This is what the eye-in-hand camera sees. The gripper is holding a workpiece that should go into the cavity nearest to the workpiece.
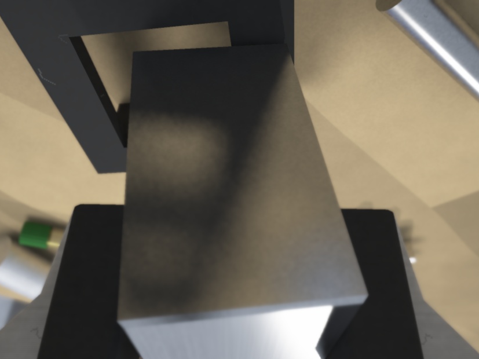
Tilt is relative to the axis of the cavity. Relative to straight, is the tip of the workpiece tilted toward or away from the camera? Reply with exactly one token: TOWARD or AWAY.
AWAY

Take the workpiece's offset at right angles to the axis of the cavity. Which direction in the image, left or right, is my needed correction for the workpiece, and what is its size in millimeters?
Left, 10.5 mm

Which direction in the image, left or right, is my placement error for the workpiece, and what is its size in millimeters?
Right, 10.5 mm

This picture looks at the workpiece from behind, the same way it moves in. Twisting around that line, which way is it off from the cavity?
Clockwise.

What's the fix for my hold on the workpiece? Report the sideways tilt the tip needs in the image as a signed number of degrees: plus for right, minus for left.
7.5°

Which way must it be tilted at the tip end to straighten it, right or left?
right
